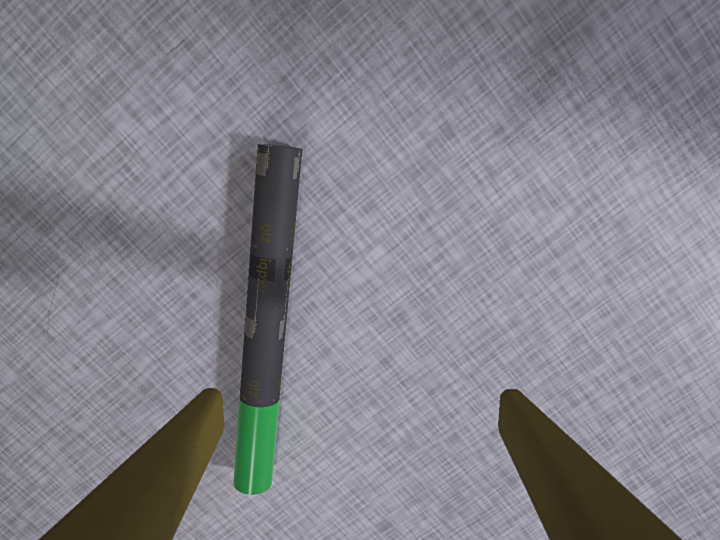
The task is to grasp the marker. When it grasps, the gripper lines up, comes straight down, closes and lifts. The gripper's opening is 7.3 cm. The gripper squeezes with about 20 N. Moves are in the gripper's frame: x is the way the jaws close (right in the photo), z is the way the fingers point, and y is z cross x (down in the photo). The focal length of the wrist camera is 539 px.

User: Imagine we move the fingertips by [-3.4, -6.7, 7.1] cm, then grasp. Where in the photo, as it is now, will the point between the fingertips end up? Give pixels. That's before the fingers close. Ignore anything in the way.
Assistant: [267, 144]

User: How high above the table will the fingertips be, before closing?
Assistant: 0.7 cm

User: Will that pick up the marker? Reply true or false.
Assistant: true

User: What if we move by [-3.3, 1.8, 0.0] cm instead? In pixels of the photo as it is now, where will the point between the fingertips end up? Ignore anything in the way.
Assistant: [240, 469]

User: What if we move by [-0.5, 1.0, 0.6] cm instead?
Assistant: [343, 431]

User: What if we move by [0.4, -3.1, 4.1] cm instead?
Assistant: [374, 260]

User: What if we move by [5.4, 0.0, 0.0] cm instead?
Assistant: [564, 410]

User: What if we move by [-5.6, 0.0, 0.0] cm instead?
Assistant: [151, 409]

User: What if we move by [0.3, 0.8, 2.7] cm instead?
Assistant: [371, 390]

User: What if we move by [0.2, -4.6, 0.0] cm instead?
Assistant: [370, 241]
